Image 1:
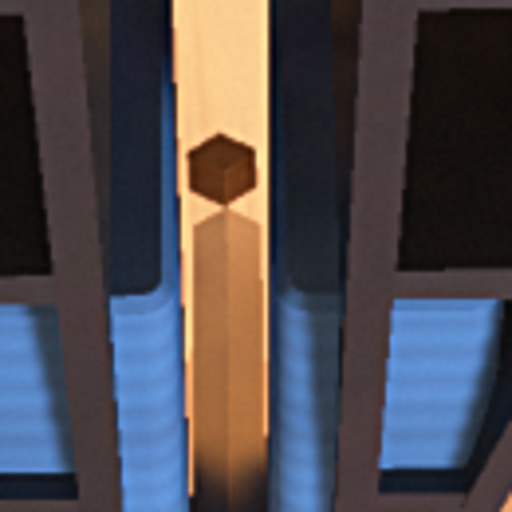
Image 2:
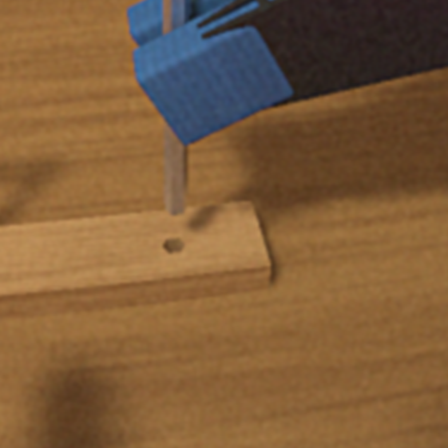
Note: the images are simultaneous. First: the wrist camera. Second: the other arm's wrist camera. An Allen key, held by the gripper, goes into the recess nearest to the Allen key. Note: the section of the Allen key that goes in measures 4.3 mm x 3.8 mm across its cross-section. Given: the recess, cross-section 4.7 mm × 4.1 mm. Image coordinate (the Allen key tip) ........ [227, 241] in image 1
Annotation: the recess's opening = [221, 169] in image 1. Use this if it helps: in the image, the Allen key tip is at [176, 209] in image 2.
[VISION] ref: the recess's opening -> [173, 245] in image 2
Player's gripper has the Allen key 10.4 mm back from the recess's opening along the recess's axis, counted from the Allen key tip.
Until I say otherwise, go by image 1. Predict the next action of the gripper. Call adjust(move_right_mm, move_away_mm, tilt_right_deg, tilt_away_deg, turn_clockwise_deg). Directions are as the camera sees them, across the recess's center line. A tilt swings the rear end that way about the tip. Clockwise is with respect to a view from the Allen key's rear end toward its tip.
adjust(-0.3, 0.4, 0, 0, -2)
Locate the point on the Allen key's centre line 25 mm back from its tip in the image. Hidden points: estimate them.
[229, 459]
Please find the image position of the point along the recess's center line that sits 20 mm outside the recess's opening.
[224, 325]
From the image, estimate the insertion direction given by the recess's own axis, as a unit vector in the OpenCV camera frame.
[-0.02, -0.62, 0.79]
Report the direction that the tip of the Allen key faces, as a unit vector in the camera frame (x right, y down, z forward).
[-0.01, -0.62, 0.79]
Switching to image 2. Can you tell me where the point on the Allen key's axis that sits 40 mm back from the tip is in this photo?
[176, 35]
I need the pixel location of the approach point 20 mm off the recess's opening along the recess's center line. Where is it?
[173, 171]
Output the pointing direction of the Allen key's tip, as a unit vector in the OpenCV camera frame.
[-0.01, 0.78, 0.62]
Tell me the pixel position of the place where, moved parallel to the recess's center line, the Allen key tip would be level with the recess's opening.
[175, 246]
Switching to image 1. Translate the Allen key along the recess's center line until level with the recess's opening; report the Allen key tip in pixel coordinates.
[226, 163]
